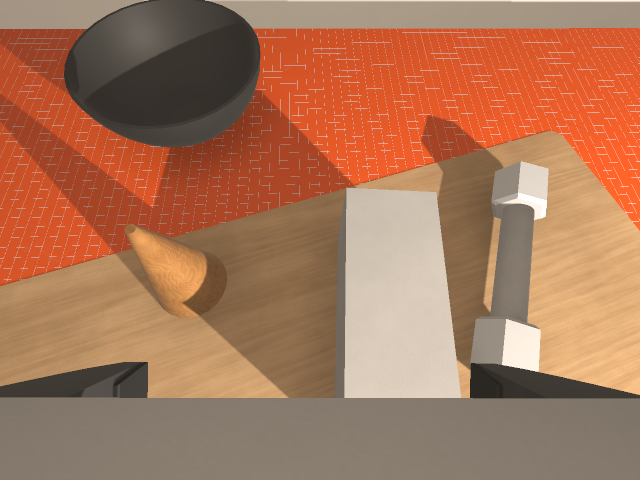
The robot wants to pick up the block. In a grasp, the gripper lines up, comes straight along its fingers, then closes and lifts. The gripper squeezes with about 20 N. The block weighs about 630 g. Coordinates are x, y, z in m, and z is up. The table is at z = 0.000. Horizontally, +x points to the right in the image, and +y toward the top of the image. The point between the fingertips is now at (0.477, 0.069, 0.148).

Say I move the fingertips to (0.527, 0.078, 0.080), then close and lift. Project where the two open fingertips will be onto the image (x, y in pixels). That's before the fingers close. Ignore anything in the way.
(307, 365) and (502, 366)

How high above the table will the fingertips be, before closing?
0.080 m

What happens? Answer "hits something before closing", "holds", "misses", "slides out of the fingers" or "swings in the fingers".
misses
